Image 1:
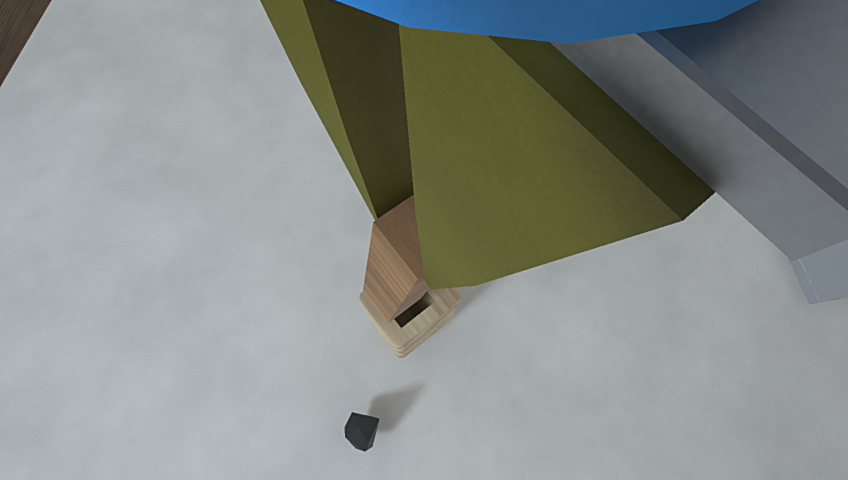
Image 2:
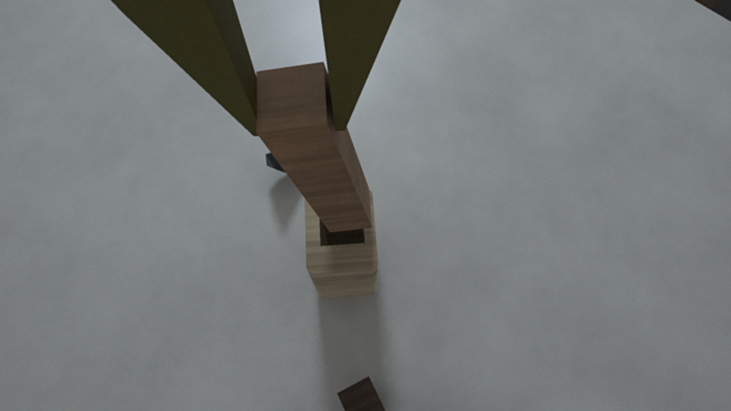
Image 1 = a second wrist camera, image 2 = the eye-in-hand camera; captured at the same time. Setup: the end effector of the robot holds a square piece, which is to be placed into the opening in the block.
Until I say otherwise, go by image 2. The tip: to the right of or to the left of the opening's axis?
right
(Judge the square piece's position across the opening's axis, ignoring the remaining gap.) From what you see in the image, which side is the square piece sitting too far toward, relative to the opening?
The right
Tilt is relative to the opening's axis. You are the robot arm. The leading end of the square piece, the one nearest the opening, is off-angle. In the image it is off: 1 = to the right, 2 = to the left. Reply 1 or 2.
1
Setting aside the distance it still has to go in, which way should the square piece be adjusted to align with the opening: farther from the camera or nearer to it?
Nearer
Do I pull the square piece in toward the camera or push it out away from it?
Pull it in toward the camera, 4.6 mm.
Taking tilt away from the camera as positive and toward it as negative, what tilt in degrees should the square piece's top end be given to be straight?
+3°
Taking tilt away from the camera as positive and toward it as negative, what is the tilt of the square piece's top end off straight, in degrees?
-3°
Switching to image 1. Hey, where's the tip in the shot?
(391, 294)
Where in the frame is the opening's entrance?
(405, 298)
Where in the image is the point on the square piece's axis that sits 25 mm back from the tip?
(396, 284)
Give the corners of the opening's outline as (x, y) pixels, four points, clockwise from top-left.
(375, 294), (408, 269), (435, 301), (401, 328)
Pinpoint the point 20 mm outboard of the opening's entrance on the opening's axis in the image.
(404, 288)
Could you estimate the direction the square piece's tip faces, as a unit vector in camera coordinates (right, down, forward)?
[-0.15, 0.29, 0.95]
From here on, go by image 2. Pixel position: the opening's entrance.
(341, 223)
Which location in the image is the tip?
(349, 209)
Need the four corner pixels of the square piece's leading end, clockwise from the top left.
(327, 192), (368, 187), (372, 227), (330, 232)
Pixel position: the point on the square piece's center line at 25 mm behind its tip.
(340, 192)
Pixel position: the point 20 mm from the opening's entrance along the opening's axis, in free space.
(339, 208)
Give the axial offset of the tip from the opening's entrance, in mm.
6.2 mm
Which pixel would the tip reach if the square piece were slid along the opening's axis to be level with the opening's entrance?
(350, 214)
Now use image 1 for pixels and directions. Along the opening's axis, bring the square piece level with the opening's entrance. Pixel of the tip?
(392, 297)
